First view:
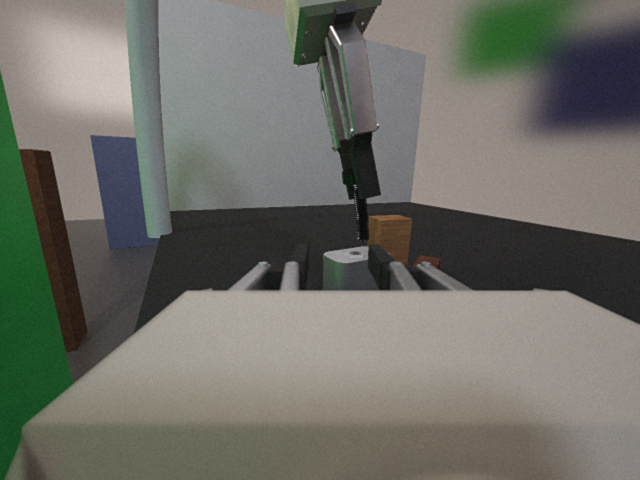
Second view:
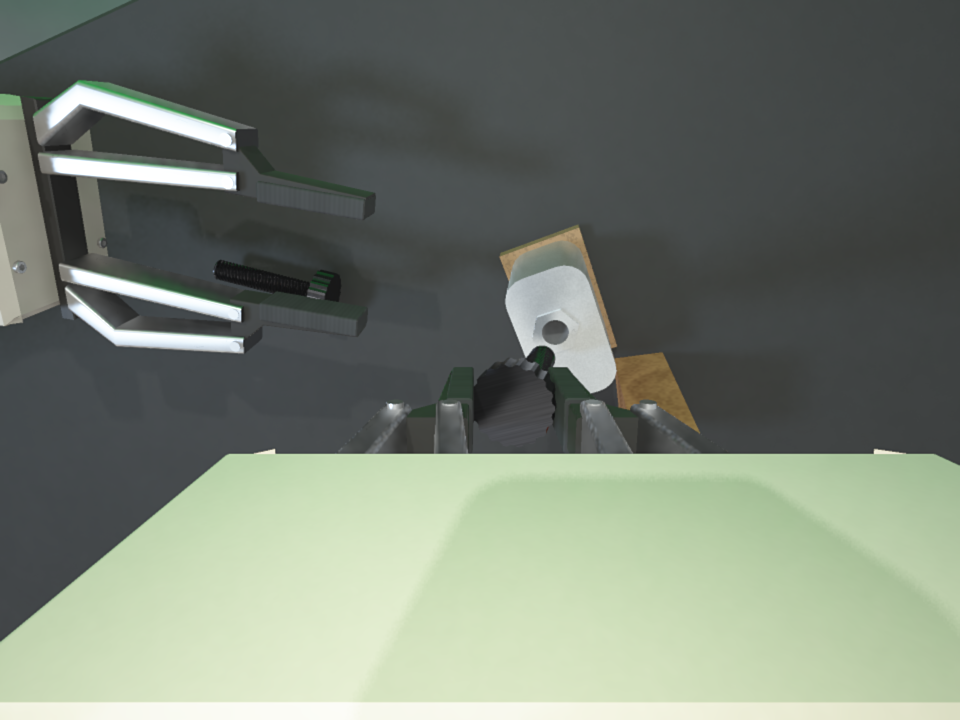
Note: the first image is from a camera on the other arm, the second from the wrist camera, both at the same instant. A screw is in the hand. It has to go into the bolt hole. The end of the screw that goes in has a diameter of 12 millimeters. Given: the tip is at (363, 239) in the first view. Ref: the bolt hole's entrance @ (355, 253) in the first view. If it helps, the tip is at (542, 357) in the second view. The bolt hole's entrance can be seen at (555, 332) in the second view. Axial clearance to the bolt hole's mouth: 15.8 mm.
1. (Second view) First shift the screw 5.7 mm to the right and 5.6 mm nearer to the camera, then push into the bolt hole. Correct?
Not yet. Tilt the screw's tail end 8 deg to the right and 11 deg further from the camera, pivoting on its tip. Then make that move, and slide it straight in.
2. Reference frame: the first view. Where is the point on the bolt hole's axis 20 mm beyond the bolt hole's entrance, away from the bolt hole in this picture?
(356, 233)
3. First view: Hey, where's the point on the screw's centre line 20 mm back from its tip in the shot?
(361, 220)
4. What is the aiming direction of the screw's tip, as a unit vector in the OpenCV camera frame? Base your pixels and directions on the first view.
[0.13, 0.90, 0.42]
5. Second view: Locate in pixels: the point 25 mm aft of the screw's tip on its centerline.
(533, 372)
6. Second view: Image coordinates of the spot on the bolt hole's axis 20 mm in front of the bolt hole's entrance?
(555, 350)
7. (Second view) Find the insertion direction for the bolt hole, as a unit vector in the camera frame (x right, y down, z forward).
[0.12, -0.43, 0.90]
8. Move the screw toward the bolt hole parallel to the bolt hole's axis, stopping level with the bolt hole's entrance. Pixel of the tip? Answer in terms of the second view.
(543, 343)
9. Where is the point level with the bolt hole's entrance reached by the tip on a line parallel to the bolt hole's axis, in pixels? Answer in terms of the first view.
(362, 254)
